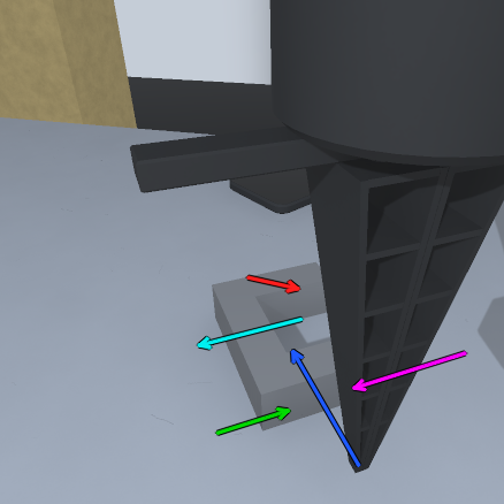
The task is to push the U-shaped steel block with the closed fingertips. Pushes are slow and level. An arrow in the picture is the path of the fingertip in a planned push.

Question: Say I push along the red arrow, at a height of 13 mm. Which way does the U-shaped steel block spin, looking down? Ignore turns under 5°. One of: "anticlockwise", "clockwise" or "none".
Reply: clockwise
